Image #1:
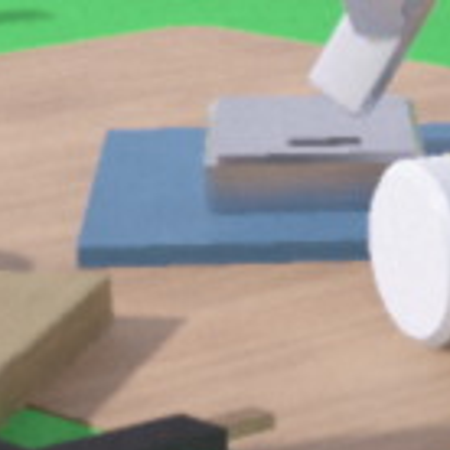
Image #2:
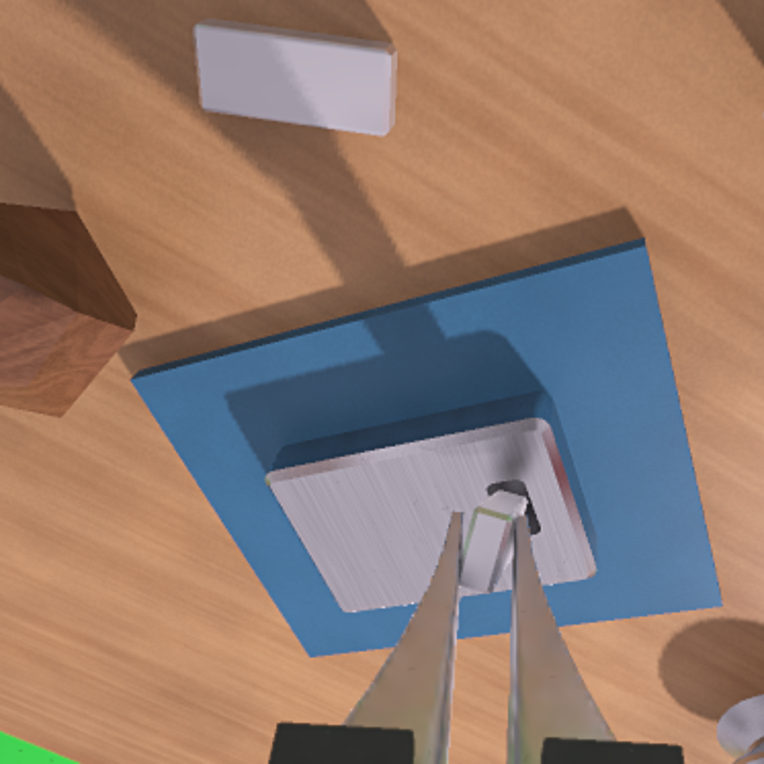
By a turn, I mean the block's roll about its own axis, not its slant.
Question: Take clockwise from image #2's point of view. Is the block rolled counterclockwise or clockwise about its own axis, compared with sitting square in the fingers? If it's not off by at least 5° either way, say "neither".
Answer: Clockwise
